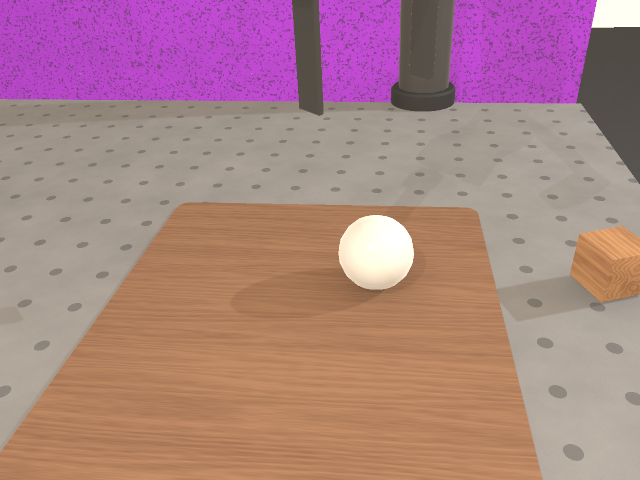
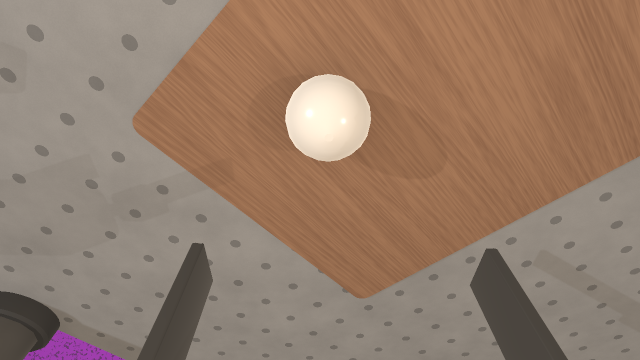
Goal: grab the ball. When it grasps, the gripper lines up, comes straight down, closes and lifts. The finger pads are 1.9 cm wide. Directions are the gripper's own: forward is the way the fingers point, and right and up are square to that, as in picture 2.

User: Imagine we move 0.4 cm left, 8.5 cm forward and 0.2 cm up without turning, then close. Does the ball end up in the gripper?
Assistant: No.
